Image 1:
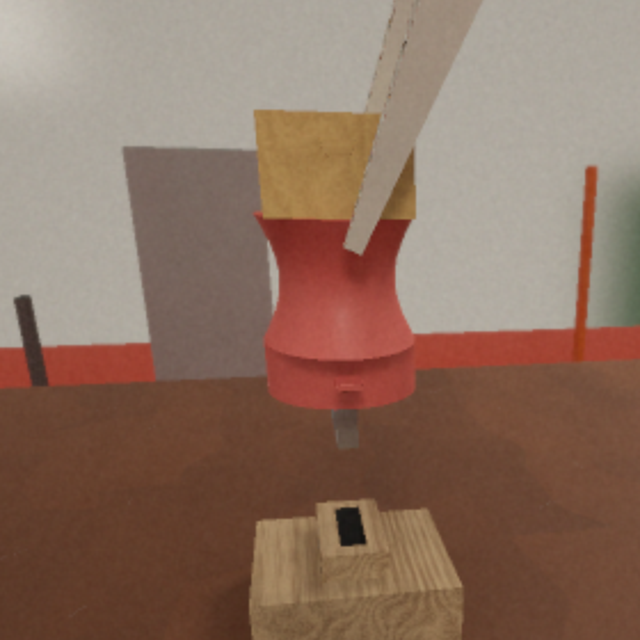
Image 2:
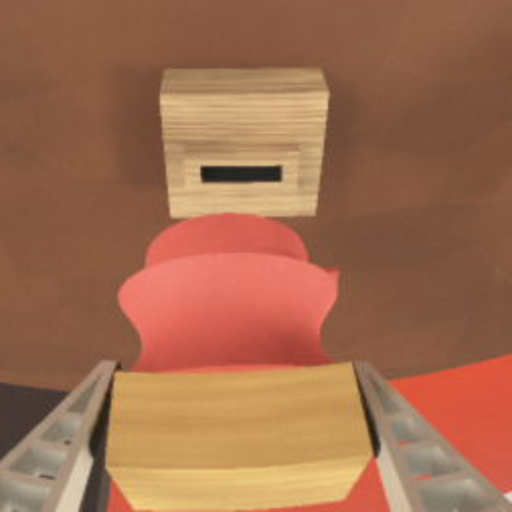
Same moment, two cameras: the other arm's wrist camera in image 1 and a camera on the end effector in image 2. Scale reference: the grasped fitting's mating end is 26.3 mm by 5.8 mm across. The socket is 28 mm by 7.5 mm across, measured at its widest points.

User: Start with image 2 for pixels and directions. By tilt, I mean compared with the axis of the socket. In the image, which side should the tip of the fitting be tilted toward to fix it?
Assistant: Right
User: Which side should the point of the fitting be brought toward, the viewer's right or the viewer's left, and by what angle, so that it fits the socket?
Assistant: The viewer's right, 2°
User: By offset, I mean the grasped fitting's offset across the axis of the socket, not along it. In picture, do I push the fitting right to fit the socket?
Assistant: Yes
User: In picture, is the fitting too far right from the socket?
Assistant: No
